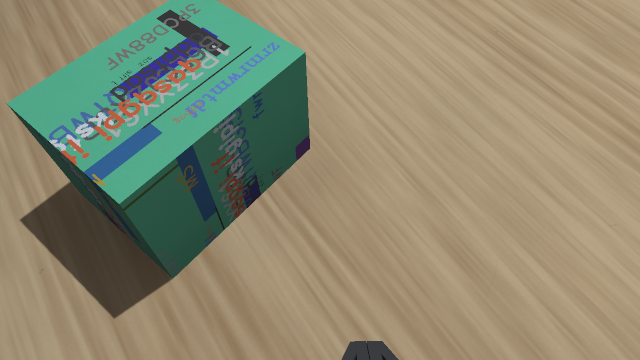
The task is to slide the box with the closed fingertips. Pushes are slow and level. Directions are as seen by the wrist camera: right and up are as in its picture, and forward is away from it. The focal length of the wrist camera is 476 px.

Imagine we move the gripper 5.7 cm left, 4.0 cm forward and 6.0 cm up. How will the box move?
It slides along with almost no turn.
